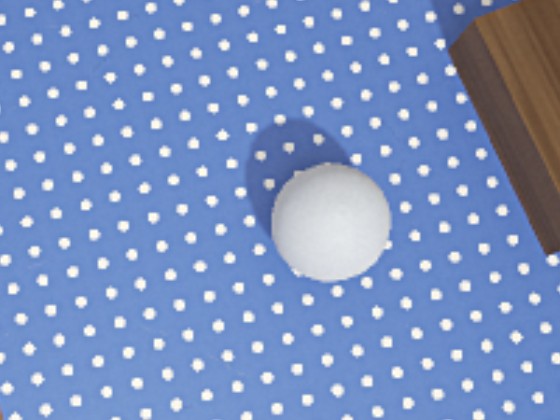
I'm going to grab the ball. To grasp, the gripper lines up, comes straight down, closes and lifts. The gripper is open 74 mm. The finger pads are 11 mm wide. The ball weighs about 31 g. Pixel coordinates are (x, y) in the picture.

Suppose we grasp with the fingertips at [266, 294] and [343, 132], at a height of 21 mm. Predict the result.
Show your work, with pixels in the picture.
Way in: clear.
The fingers overlap it by 25 mm from their tips.
Width at the pads: 44 mm
Once gripped, the pads press on it about 10° from head-on.
Weight: about 31 g
Center of mass: [330, 222], 10 mm horizontally from the middle of where it's gripped
The pads can hold that.
Answer: It's held firmly, and lifts cleanly.
